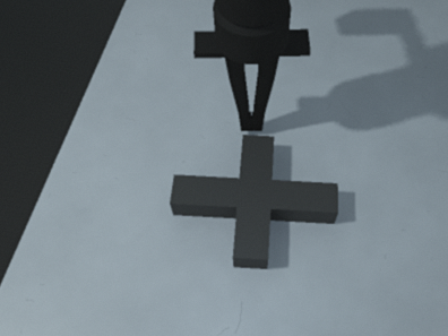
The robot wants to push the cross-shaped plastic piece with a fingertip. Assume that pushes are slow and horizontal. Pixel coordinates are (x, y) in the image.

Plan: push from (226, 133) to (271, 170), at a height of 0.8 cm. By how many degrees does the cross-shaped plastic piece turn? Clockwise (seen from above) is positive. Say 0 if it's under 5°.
28
